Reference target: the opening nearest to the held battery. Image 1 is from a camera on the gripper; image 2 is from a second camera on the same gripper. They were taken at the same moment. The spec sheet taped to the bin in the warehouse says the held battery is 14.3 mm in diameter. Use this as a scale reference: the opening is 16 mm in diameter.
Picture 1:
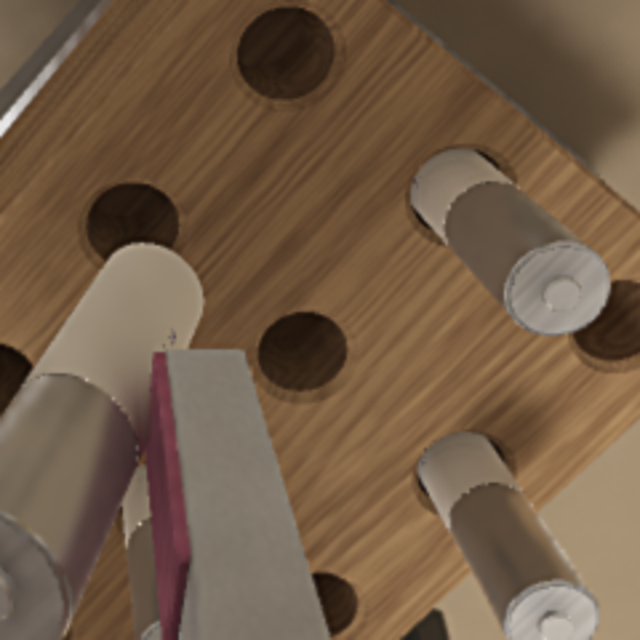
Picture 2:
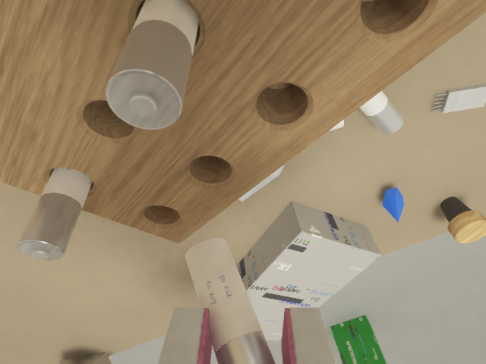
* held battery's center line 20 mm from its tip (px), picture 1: (105, 376)
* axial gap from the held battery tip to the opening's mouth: 28 mm
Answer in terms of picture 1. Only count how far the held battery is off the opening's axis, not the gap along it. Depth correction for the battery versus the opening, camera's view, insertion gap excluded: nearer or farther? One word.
farther
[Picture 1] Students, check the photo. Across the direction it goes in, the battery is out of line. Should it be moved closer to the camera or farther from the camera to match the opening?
Farther
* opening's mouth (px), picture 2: (210, 173)
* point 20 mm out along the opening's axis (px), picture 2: (206, 218)
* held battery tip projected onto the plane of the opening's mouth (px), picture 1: (133, 198)
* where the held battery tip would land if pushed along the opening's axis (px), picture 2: (211, 182)
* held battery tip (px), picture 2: (206, 249)
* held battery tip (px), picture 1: (152, 291)
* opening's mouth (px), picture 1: (133, 229)
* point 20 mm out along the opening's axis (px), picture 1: (145, 295)
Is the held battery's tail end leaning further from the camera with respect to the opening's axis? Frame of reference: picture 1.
no
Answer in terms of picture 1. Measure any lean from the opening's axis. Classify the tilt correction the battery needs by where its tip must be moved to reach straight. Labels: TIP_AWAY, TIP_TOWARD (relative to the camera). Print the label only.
TIP_TOWARD
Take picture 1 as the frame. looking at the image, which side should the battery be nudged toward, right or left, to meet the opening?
left
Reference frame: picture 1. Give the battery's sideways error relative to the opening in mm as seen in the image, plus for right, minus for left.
+1 mm
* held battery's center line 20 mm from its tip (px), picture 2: (226, 306)
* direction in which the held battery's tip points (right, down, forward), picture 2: [-0.37, -0.72, 0.59]
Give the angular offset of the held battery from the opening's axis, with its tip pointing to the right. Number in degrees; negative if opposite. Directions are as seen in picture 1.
+21
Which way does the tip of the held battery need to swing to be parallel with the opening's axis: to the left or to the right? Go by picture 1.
left
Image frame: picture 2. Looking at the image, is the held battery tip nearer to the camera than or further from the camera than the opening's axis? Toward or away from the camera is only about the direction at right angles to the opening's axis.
further
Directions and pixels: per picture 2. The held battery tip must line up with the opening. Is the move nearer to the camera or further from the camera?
nearer
